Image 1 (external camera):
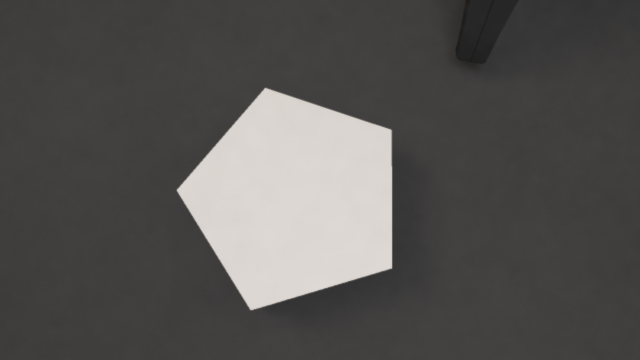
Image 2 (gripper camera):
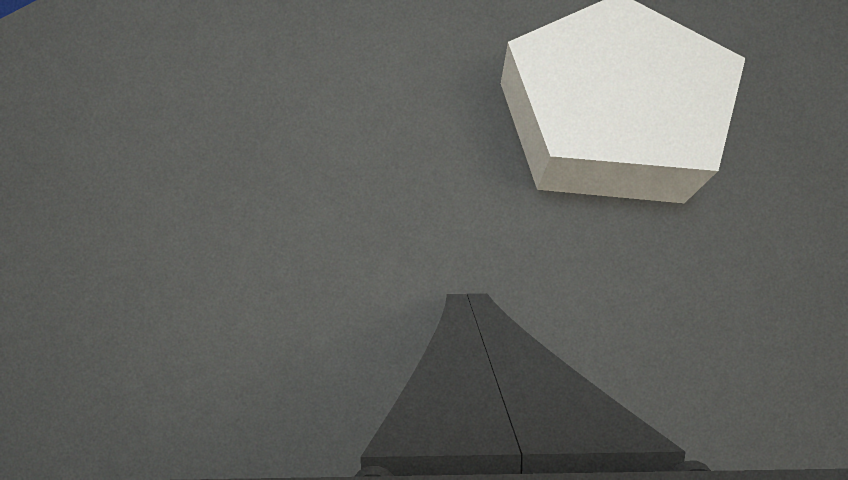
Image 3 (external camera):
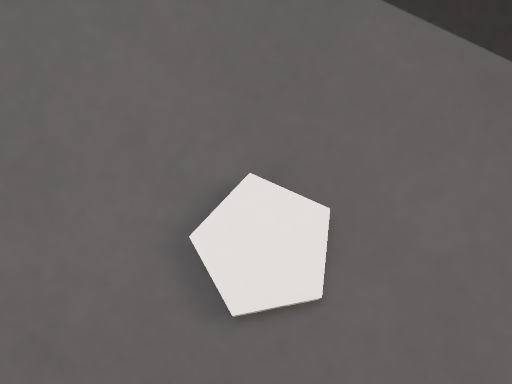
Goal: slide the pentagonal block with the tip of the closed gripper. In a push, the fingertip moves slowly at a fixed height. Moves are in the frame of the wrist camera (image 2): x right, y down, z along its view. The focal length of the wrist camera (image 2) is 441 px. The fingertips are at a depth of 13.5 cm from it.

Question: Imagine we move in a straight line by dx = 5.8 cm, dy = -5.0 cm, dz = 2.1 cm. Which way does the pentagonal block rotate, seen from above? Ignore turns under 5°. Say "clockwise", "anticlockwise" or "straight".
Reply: anticlockwise

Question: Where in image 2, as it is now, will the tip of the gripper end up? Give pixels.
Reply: [625, 152]
